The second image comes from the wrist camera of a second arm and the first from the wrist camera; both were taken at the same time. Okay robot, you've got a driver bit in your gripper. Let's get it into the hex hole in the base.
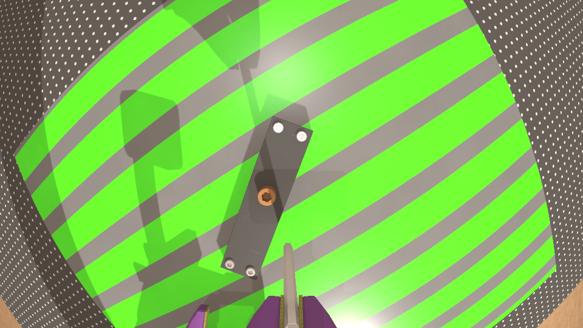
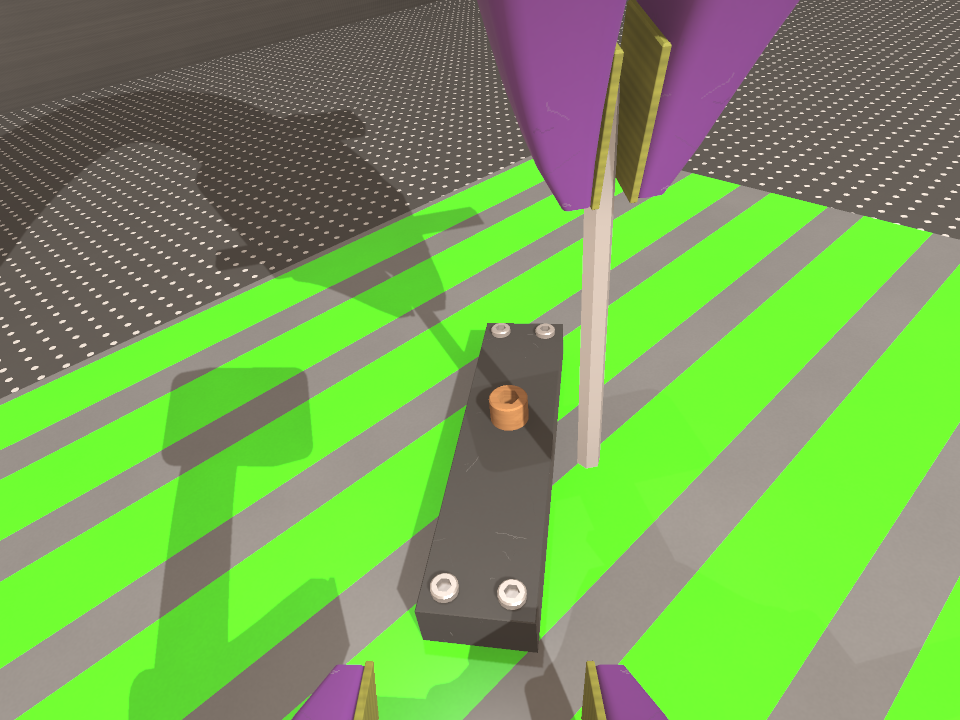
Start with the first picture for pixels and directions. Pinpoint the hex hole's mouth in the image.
[266, 197]

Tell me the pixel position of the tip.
[287, 246]

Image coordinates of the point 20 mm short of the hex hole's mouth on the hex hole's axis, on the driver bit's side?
[263, 206]

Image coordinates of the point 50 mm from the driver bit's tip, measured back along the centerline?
[289, 285]

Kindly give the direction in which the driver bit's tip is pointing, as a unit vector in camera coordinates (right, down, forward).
[-0.03, -0.07, 1.00]

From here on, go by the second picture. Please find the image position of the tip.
[588, 461]

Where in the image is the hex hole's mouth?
[508, 396]

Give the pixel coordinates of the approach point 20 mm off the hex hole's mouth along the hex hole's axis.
[503, 338]

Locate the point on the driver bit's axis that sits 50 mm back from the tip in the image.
[596, 269]

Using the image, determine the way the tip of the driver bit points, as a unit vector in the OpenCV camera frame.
[0.07, 0.81, 0.58]

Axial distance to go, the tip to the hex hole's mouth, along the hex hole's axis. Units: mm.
2.4 mm

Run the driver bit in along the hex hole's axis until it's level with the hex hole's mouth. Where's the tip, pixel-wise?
[588, 468]

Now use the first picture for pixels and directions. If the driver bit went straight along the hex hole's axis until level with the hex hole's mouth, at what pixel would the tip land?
[287, 245]

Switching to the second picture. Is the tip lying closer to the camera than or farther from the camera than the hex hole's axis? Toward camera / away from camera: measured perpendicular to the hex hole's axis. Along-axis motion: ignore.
closer

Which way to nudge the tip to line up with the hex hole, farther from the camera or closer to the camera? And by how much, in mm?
farther, 25.9 mm

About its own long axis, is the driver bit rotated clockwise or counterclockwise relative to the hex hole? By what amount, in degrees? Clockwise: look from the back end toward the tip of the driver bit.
counterclockwise, 20 degrees

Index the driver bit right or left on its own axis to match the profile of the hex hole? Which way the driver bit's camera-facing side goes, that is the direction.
left

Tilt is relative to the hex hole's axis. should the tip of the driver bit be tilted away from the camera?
yes

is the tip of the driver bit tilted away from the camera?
no

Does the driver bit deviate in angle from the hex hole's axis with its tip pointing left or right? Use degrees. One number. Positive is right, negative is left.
-1

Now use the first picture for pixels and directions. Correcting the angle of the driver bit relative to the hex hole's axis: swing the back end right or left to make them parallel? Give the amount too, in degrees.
left, 1 degree
